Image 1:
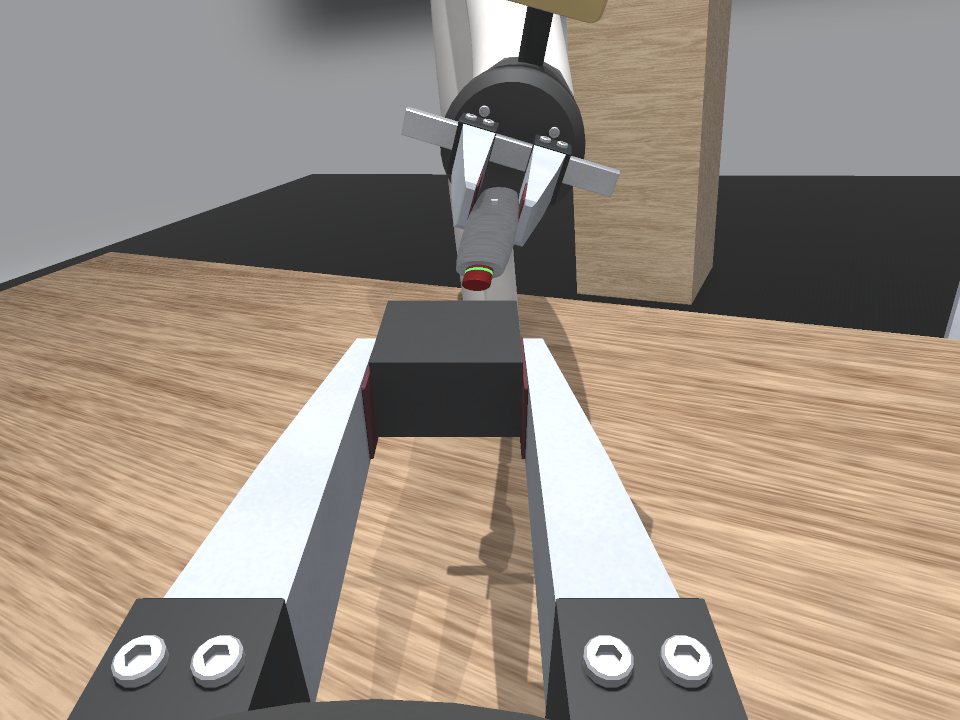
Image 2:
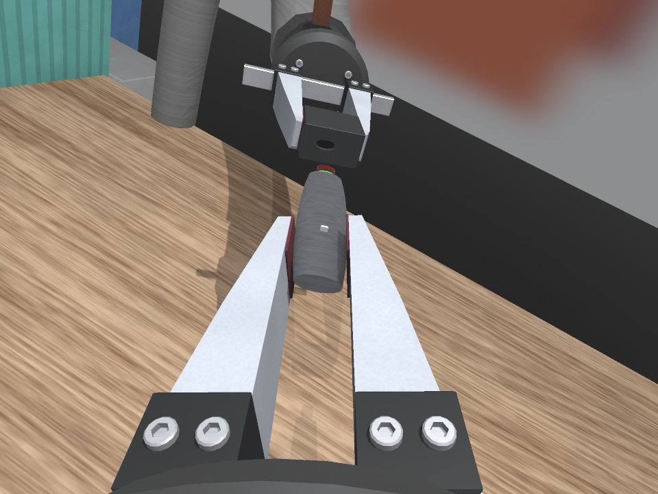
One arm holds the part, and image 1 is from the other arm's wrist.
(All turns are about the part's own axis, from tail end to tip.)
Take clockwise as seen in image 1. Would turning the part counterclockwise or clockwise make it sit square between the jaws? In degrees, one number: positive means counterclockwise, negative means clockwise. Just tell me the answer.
-15.3
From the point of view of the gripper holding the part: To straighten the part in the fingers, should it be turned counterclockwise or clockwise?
Counterclockwise
